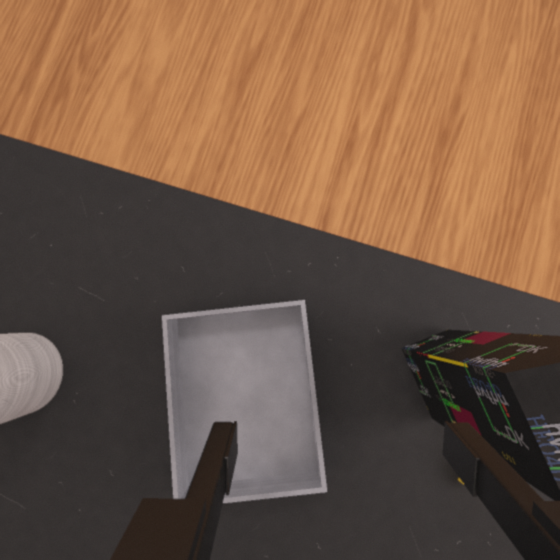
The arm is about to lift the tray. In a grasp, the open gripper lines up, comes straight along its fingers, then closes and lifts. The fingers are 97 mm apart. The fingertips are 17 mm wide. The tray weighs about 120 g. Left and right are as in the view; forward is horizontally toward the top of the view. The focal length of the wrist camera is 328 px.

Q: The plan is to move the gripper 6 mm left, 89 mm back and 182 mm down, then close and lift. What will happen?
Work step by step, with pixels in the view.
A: Open fingertips: [256, 466] and [354, 466]
Their height above the table: -12 mm
Way in: a finger hits the tray at [240, 501].
Answer: A finger hits the tray on the way in.

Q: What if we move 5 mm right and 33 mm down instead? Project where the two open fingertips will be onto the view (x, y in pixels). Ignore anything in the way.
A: [255, 416] and [425, 417]
